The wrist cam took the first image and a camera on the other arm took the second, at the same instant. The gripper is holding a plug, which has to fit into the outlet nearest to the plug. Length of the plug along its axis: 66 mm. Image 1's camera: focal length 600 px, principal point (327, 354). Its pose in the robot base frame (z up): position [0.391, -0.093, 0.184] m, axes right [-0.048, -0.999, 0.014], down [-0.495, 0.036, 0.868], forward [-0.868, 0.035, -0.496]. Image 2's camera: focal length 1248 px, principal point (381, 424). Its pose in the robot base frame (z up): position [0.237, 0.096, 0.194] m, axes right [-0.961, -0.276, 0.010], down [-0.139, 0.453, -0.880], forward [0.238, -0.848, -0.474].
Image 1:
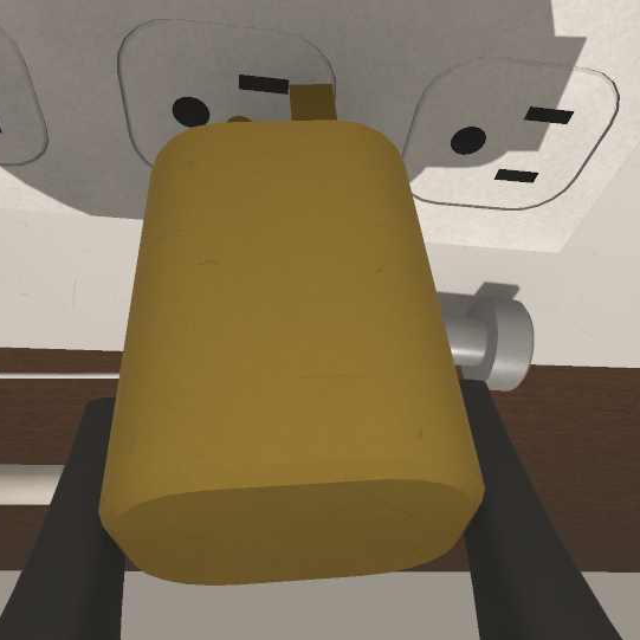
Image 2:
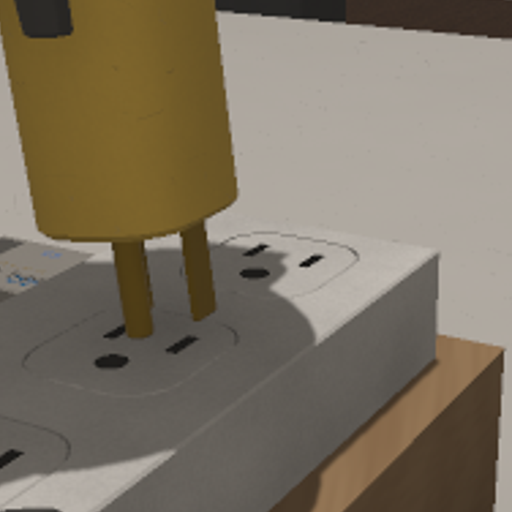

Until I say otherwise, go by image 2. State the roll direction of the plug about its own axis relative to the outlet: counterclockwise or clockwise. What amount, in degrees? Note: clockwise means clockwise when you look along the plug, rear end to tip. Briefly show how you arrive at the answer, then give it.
Across its tip, its midline runs from (122, 322) to (194, 326)
Matched to the outlet, that would run from (125, 321) to (192, 327)
So it's rolled about 6° counterclockwise
Answer: Counterclockwise, 6°

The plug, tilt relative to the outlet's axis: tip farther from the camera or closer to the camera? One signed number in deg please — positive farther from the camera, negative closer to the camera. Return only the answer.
-6

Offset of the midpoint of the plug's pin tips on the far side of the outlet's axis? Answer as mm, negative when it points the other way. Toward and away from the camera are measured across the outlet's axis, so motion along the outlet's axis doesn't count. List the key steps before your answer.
Image 2: tip at (158, 324), outlet at (133, 348)
Image 1: tip at (277, 126), outlet at (229, 116)
Let g be the gap along the axis, d the offset away from image 2's camera, and s the offset to the right in image 2
s ≈ 4.6 mm
In image 2 it looks 3.8 mm out along the axis: 0.91 g + 0.41 d = 3.8
In image 1 it looks 0.3 mm out along the axis: 0.63 g - 0.53 d + 0.57 s = 0.3
Solving: g = 1.4 mm, d = 6.1 mm
Answer: 6.1

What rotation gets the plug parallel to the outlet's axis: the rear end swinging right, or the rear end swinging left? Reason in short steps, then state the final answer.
Tip at (158, 324)
50 mm back along its center line: (111, 20)
If it were straight, that would be at (133, 24)
The difference has a component of 21.9 px left
At about 6.58 px/mm, that's 21.9 / 6.58 = 3.3 mm
Its rear end leans asin(3.3 / 50) = 4° that way, so its tip points right
Answer: Right
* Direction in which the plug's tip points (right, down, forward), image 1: [-0.08, -0.80, 0.59]
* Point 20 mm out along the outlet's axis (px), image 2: (122, 234)
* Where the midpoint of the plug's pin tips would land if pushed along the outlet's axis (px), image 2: (158, 331)
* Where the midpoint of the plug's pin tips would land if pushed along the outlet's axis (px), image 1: (278, 120)
